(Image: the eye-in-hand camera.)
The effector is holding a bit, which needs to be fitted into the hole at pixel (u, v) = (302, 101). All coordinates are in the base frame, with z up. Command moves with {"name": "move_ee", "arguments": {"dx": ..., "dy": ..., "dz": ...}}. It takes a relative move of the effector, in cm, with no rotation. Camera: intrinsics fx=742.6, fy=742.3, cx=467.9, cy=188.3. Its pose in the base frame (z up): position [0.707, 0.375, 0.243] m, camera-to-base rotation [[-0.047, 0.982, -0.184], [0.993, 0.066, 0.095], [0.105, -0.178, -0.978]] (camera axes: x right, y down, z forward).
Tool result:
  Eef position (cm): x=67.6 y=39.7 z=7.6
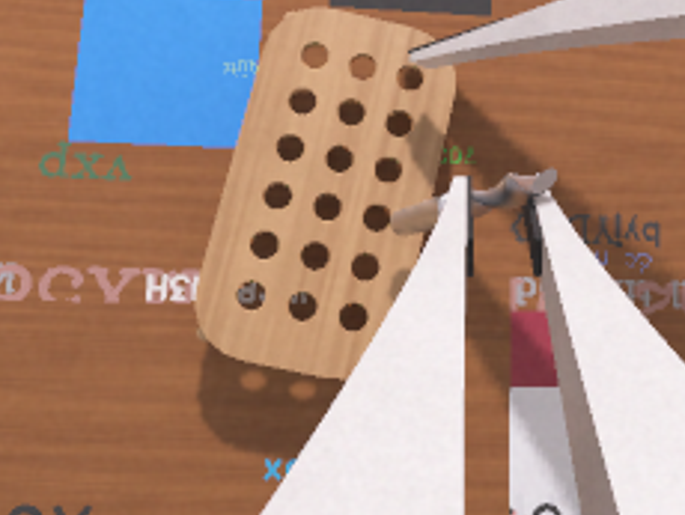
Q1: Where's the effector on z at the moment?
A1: 7.6
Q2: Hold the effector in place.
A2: {"name": "move_ee", "arguments": {"dx": 0.0, "dy": 0.0, "dz": 0.0}}
